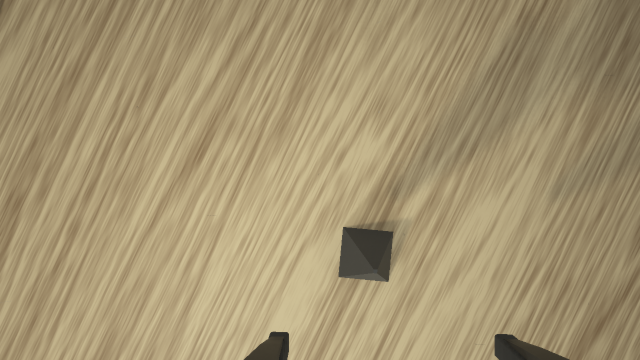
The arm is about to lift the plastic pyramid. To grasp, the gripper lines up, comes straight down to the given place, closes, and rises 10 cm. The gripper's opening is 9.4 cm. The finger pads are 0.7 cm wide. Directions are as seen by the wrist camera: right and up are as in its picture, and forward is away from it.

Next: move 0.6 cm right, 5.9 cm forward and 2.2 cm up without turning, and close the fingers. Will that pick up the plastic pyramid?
No

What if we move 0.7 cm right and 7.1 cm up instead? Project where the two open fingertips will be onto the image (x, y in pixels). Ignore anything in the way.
(304, 188) and (509, 189)

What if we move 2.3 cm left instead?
(240, 342) and (444, 345)

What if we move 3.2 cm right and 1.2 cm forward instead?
(354, 331) and (545, 333)
